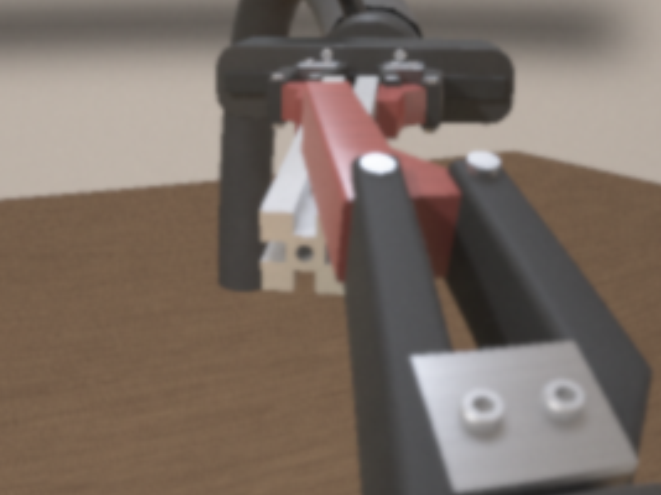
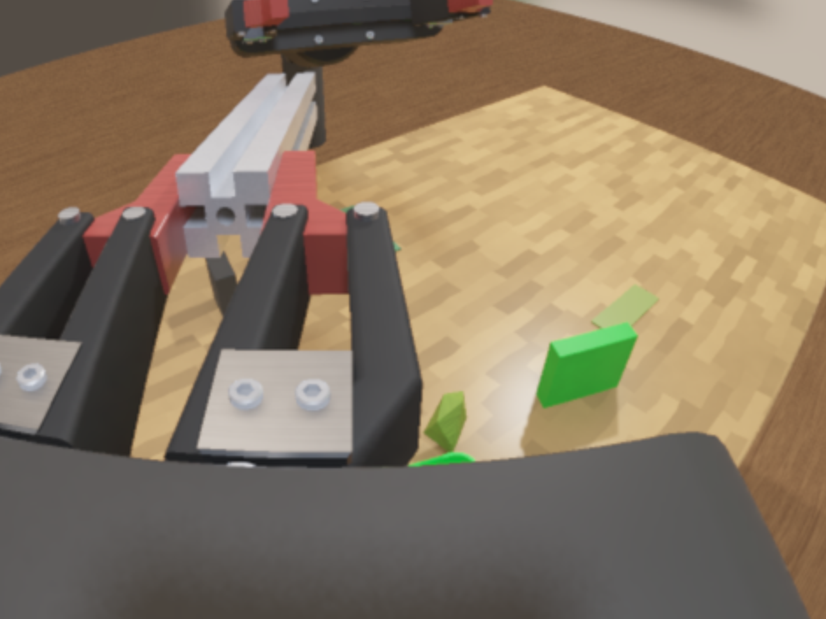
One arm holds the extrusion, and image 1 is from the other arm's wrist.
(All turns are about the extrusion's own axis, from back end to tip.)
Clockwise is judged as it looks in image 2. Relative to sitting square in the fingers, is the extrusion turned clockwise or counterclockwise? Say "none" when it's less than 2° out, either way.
none

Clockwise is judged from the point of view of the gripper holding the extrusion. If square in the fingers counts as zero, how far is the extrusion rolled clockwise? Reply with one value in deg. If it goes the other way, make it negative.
0
